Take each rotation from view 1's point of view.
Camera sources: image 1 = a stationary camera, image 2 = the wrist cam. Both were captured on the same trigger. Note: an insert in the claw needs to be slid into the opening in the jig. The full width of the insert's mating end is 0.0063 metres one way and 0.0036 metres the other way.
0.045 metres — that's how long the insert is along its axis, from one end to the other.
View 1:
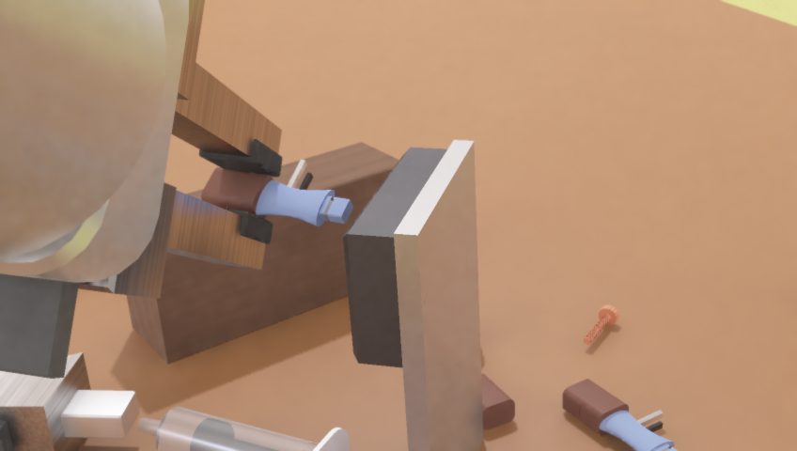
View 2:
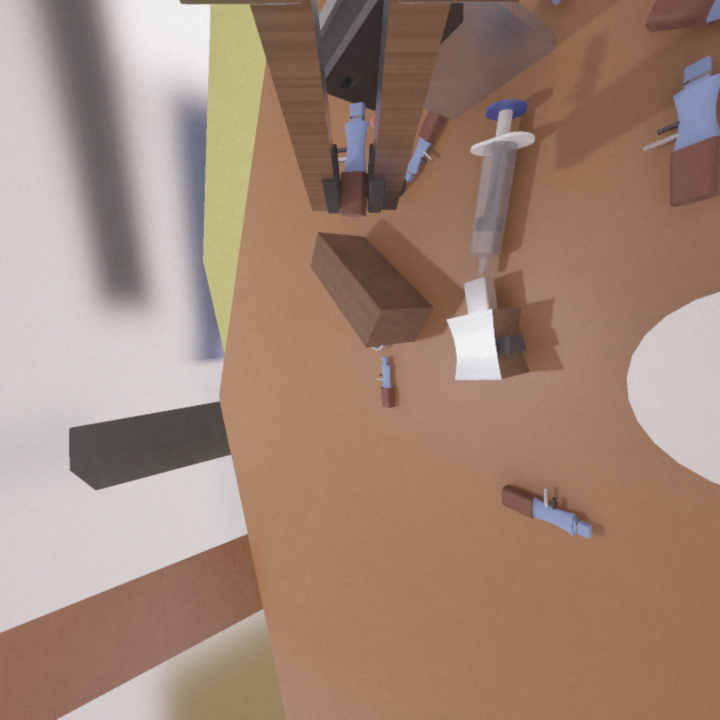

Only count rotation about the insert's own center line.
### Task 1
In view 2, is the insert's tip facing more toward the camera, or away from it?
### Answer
away
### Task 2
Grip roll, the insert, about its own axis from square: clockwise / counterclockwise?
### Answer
clockwise
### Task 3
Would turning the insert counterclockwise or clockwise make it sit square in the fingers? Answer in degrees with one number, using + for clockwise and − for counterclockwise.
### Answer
-27
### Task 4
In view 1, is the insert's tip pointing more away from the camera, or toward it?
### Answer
toward
